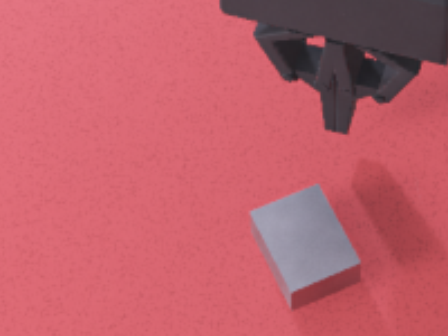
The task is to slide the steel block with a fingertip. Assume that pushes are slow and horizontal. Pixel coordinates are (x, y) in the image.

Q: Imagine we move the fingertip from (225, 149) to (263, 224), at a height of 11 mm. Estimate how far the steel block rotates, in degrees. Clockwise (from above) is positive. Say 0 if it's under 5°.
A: -16
